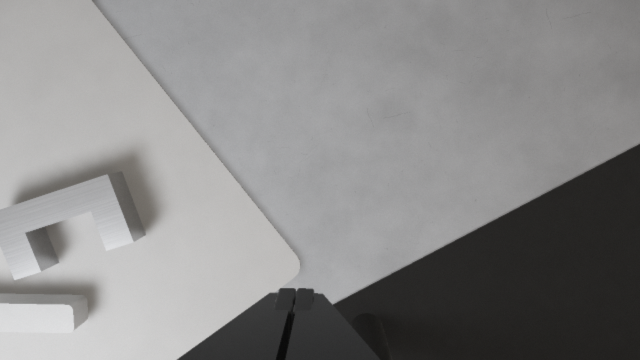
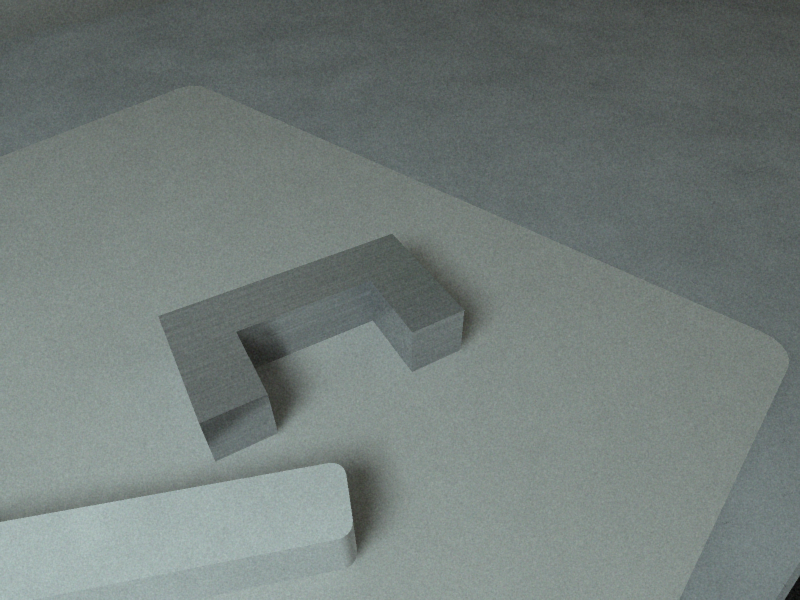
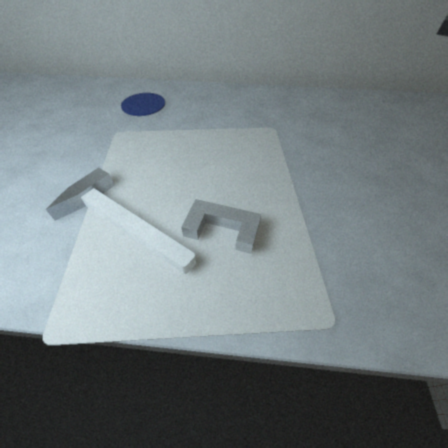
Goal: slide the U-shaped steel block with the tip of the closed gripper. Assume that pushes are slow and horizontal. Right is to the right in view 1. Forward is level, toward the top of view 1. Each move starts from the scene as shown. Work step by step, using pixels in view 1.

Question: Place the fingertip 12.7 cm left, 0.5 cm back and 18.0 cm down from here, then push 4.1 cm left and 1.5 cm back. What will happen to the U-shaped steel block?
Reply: Center of mass: [66, 218]
Path: [154, 218] to [104, 236]
Looking along the push, its line passes 2.4 cm left of the center of mass.
Pushing on the left turns it clockwise.
Answer: It slides, and turns clockwise by about 20° (seen from above).

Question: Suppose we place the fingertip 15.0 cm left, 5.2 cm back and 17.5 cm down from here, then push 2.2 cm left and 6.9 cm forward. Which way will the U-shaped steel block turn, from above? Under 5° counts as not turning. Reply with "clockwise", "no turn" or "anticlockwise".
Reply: Center of mass: [66, 218]
Path: [126, 277] to [92, 191]
Looking along the push, its line passes 3.0 cm right of the center of mass.
Pushing on the right turns it counterclockwise.
Answer: anticlockwise

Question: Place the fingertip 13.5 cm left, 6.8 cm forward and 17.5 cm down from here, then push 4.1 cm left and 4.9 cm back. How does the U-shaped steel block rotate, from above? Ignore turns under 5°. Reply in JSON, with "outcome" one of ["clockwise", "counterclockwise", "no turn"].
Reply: Center of mass: [66, 218]
Path: [135, 126] to [86, 189]
The line of the push goes through the center of mass.
The fingertip meets that side 58° from head-on, so it slides along it, and the force ends up left of the center of mass.
That turns it clockwise.
Answer: {"outcome": "clockwise"}
